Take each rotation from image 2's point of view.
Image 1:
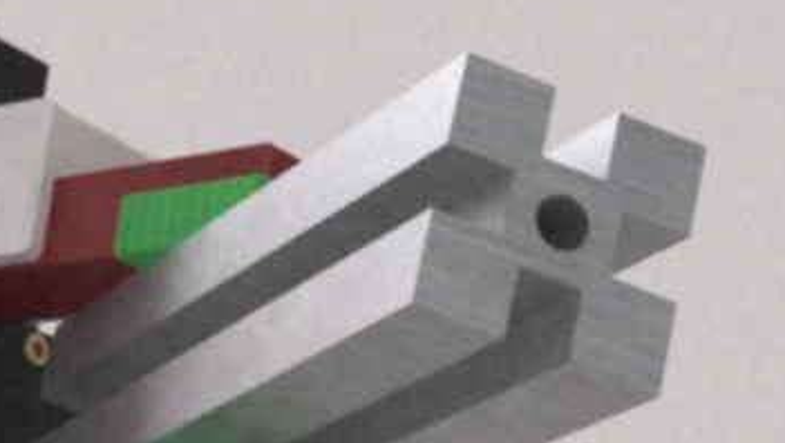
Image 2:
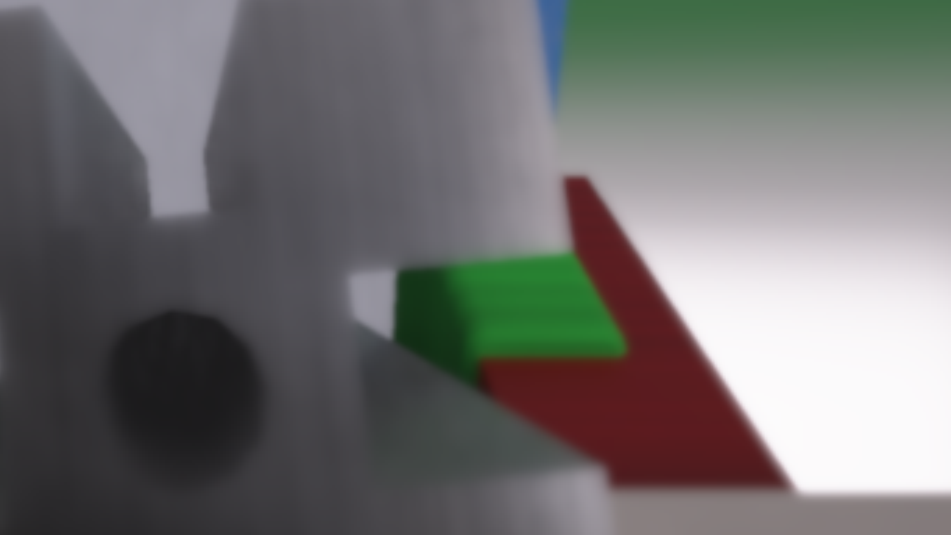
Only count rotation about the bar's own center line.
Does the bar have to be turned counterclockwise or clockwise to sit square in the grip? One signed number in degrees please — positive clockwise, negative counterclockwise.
5.7
